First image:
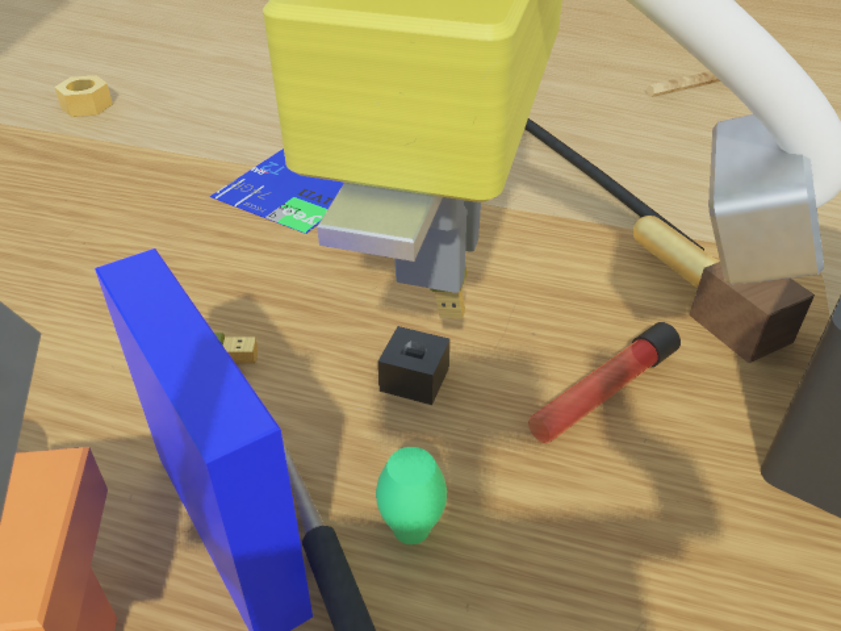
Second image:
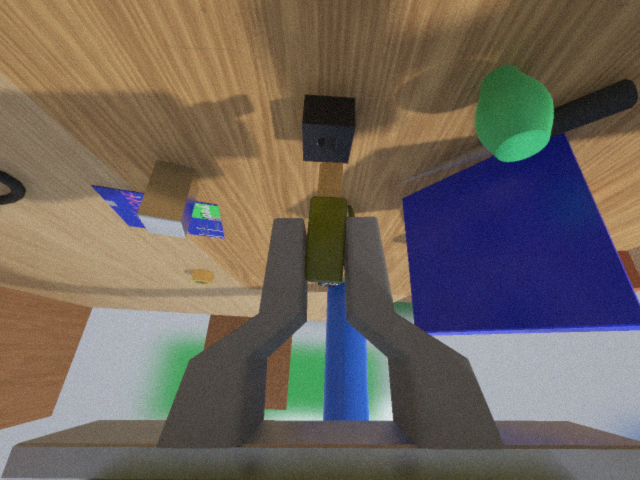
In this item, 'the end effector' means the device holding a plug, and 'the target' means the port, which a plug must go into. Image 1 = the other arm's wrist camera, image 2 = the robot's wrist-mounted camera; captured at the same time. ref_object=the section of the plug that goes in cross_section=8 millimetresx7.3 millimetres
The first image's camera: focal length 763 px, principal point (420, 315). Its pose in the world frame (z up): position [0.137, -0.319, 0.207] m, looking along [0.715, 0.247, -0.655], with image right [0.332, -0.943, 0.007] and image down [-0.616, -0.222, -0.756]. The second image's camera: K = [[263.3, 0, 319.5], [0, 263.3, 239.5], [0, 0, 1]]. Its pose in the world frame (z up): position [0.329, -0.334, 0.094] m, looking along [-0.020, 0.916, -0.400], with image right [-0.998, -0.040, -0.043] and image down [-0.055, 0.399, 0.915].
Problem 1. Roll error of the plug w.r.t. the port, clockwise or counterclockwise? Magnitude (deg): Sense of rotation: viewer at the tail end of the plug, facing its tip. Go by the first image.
Counterclockwise, 4 deg
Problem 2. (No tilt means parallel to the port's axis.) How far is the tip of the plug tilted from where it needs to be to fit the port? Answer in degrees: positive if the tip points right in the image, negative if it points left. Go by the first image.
+10°
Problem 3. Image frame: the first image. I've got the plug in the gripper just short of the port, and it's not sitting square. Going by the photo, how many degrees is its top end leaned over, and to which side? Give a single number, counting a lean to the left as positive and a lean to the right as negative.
10°
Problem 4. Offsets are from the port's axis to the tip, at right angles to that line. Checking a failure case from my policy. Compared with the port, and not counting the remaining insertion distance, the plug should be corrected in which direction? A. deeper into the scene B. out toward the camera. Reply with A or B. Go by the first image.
A
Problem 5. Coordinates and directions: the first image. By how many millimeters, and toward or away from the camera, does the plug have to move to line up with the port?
6 mm away from the camera.
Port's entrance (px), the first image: (414, 349)
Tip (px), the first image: (453, 312)
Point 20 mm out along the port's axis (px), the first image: (414, 307)
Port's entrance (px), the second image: (327, 145)
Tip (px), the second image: (331, 168)
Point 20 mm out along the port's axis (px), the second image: (325, 186)
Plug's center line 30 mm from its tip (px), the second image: (325, 259)
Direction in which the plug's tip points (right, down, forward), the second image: [0.07, -0.97, 0.23]
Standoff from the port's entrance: 23 mm
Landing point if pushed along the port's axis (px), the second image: (333, 116)
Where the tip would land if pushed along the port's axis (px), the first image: (451, 361)
